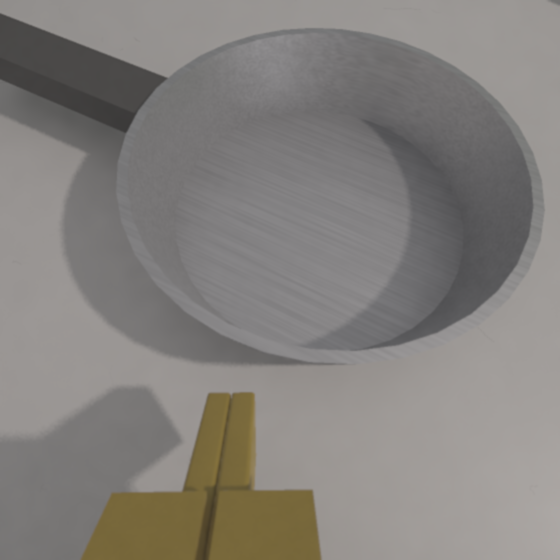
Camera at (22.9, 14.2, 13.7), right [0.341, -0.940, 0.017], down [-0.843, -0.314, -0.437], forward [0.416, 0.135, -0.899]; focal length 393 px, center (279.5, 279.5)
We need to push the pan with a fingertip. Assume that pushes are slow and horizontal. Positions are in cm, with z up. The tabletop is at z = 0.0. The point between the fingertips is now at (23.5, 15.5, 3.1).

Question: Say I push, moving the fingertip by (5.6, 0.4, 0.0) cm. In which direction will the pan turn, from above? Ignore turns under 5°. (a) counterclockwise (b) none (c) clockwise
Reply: b

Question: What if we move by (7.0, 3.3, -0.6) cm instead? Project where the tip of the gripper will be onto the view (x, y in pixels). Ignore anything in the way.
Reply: (224, 194)
